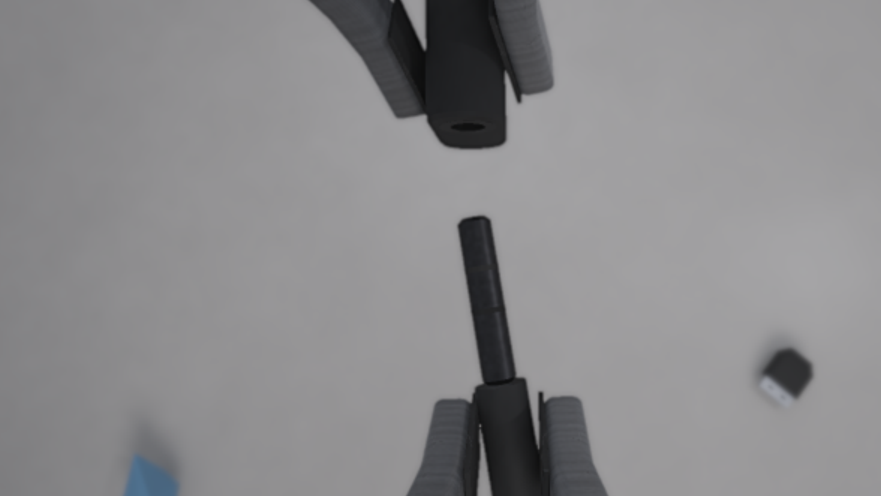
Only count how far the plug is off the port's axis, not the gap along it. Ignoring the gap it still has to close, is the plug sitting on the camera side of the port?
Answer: Yes
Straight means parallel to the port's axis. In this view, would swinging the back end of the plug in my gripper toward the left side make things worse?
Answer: No
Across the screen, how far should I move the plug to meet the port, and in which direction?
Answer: 0.7 mm to the left
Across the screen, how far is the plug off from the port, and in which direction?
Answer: 0.7 mm to the right
